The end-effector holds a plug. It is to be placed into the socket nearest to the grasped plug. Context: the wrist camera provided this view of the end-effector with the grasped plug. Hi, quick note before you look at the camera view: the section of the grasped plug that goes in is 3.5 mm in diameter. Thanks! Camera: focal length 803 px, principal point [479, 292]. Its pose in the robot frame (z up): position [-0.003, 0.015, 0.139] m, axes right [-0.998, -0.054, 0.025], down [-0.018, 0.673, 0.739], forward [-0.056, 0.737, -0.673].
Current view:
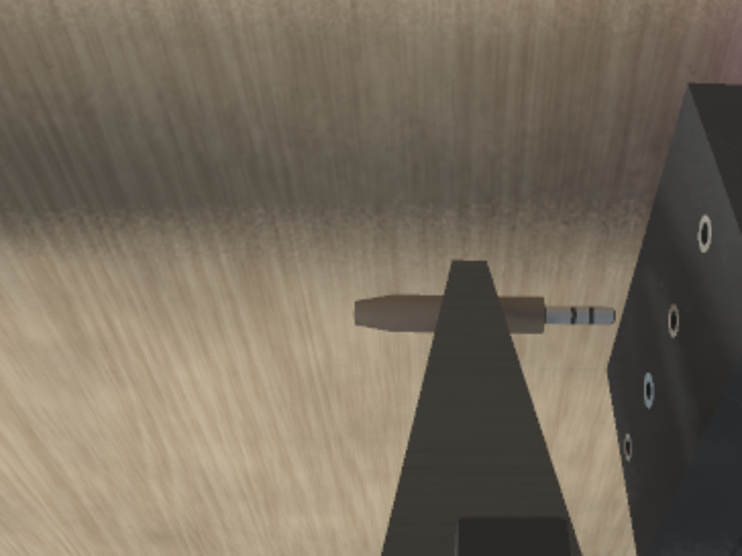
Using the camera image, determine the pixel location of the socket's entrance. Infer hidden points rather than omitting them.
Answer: [673, 320]

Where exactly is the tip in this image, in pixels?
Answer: [614, 316]

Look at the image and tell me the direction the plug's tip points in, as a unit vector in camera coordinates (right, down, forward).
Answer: [1.00, 0.01, 0.05]

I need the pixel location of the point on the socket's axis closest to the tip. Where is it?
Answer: [616, 319]

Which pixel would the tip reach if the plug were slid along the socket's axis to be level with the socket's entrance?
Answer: [671, 317]

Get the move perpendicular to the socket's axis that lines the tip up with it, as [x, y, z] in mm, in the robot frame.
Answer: [0.0, -0.8, 1.6]

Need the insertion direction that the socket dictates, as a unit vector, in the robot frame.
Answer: [-1.00, 0.00, 0.00]

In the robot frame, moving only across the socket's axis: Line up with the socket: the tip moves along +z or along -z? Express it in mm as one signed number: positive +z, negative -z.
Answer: 1.6

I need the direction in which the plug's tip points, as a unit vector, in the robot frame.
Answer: [-1.00, 0.00, 0.00]
